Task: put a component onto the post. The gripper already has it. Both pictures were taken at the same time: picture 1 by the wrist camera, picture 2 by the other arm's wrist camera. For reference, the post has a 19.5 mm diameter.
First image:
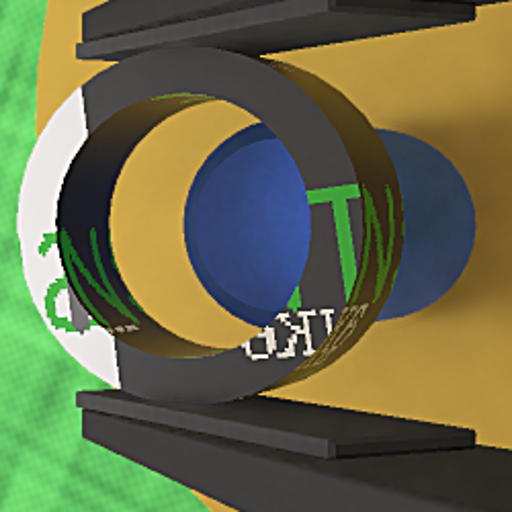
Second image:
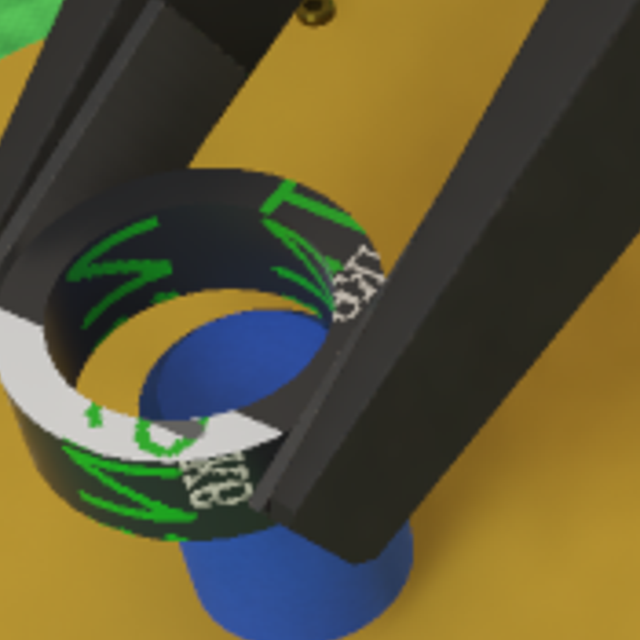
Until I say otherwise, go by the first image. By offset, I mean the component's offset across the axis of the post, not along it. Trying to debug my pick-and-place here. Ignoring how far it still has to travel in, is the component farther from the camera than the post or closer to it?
Farther

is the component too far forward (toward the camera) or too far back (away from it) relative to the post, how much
too far back, 3.9 mm

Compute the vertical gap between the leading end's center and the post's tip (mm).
2.2 mm

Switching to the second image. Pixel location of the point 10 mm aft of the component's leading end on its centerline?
(190, 310)

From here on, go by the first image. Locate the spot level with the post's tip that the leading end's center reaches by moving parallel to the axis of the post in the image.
(235, 224)

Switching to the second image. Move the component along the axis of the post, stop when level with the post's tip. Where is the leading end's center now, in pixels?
(219, 411)

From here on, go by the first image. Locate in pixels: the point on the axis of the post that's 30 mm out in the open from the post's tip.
(119, 224)

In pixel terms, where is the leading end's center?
(225, 224)

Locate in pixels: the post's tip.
(278, 224)

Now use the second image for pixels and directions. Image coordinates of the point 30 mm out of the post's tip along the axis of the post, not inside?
(177, 114)

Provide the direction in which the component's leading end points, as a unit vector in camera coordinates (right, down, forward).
[-0.01, 0.58, 0.82]

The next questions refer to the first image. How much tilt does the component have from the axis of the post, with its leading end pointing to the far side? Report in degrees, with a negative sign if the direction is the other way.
0

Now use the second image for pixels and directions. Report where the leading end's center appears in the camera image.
(214, 393)

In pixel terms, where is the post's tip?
(253, 381)

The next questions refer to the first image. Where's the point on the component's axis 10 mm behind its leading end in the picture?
(176, 225)
